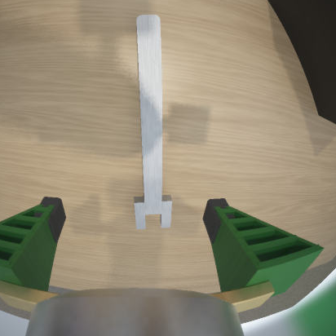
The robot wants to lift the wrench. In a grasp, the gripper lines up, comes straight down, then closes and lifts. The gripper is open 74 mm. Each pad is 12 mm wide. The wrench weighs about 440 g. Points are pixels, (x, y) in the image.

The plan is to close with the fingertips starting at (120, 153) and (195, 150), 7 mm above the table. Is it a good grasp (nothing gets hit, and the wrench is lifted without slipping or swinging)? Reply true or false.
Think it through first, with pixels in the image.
Way in: clear.
The fingers overlap it by 4 mm from their tips.
Width at the pads: 18 mm
Once gripped, the pads press on it head-on.
Weight: about 440 g
Center of mass: (152, 151), 0 mm horizontally from the middle of where it's gripped
The pads can hold that.
Answer: true
